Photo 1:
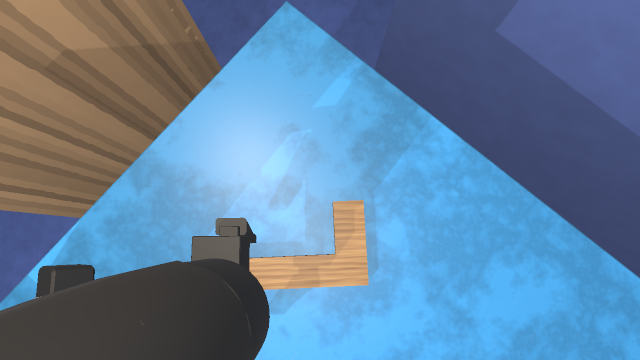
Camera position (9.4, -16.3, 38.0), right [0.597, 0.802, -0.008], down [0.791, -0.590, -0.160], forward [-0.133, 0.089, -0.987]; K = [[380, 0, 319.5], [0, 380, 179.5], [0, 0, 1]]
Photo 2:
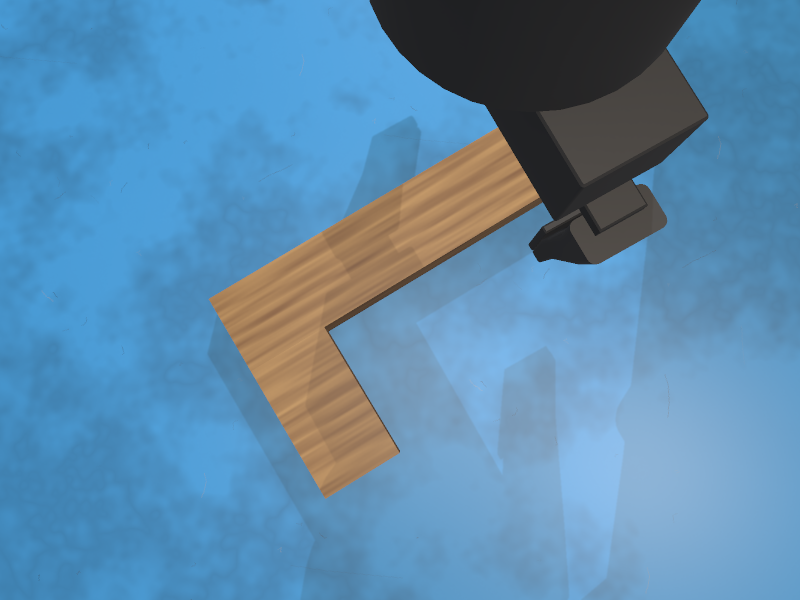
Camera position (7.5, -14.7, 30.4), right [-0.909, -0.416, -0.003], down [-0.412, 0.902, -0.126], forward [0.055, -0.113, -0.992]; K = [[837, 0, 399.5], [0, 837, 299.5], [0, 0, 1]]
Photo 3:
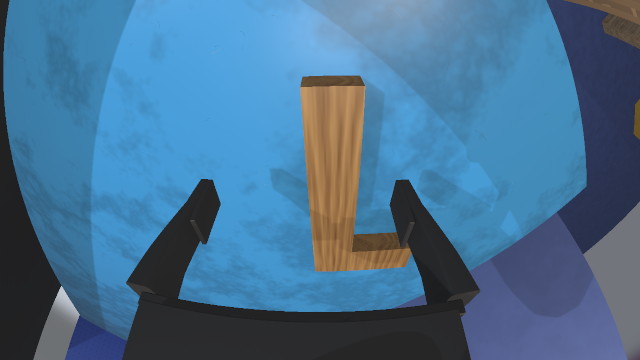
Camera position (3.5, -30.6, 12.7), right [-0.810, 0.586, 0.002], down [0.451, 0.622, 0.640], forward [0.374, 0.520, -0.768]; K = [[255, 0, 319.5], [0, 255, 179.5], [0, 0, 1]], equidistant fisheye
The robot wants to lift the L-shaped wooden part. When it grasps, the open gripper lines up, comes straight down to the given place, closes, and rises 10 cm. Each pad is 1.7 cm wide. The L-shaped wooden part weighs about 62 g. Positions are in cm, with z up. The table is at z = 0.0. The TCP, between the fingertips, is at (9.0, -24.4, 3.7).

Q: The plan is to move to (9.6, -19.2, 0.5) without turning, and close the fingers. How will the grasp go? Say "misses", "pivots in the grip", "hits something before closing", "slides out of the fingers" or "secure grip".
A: secure grip
